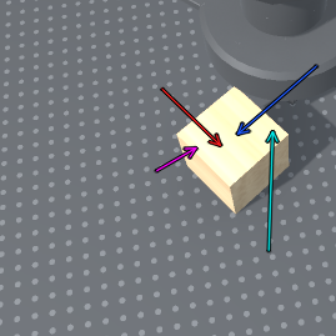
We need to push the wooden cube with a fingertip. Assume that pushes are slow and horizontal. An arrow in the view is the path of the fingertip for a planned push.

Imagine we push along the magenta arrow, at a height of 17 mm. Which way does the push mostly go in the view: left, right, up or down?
right

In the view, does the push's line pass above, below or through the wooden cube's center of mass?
Above it

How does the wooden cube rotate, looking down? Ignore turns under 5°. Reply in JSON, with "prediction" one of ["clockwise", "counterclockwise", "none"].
{"prediction": "clockwise"}
